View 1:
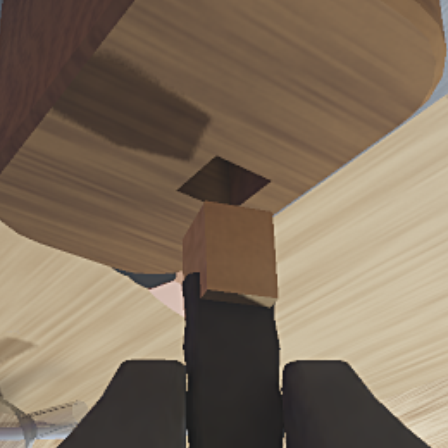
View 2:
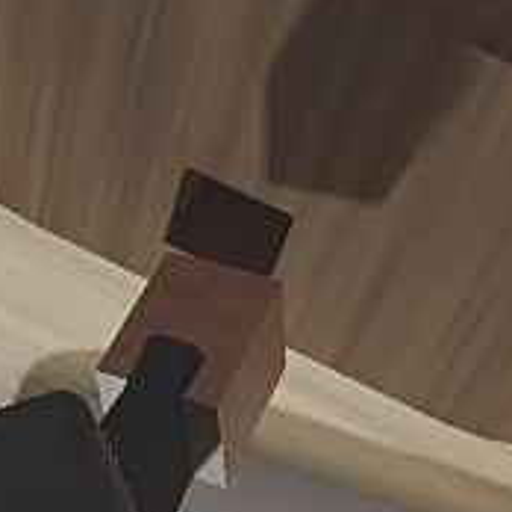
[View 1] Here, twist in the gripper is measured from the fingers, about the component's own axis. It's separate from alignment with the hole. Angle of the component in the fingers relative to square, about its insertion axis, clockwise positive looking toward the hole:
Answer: +18°
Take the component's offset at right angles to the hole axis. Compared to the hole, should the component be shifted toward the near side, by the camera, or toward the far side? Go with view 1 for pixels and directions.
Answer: Toward the far side, 4 mm.
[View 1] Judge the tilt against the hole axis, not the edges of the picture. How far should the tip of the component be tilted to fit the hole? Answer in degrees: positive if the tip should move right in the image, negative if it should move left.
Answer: +2°
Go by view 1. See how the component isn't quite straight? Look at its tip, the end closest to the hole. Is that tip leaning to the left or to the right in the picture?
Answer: Left
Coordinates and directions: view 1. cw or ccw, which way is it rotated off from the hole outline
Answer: ccw
